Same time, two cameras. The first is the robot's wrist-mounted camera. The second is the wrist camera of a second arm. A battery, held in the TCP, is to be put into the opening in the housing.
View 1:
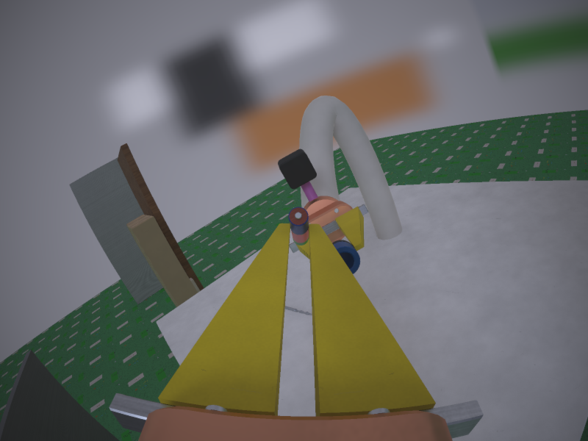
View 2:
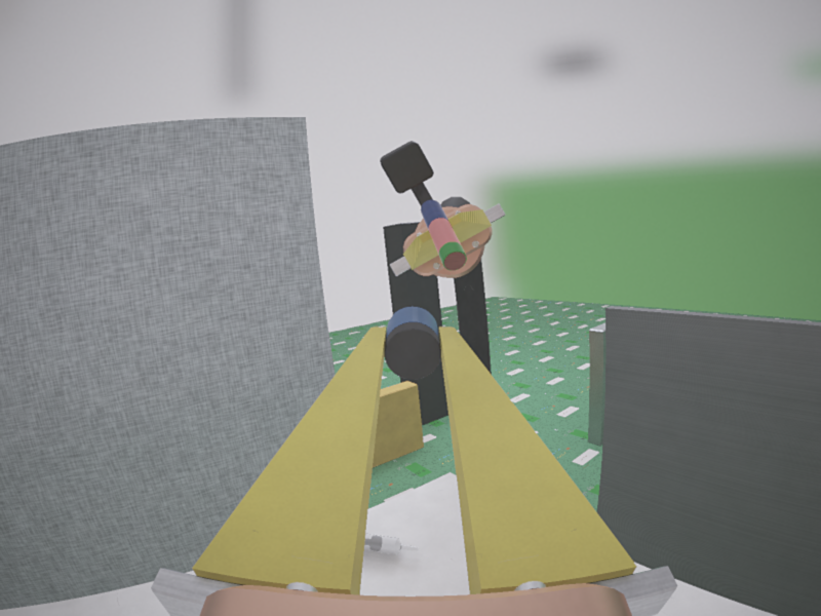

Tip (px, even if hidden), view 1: (300, 237)
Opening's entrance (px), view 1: (344, 262)
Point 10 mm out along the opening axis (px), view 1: (346, 266)
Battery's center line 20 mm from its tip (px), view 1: (299, 229)
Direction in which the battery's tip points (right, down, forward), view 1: [0.05, 0.31, 0.95]
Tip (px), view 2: (455, 261)
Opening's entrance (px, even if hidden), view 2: (412, 329)
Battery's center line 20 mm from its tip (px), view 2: (442, 234)
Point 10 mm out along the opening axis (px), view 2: (412, 321)
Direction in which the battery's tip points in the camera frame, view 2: [0.20, 0.68, -0.71]
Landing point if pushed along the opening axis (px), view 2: (455, 263)
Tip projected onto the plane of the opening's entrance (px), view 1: (300, 236)
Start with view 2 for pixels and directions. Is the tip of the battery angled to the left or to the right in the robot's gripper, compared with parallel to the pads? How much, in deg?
Left, 2.5°
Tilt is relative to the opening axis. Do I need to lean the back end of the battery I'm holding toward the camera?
No.
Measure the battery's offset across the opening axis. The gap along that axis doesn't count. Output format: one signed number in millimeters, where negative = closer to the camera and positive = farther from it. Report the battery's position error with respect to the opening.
-26.0
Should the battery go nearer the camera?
No
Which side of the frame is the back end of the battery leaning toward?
Left
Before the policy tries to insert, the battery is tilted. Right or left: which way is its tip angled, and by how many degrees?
Right, 6.8 degrees
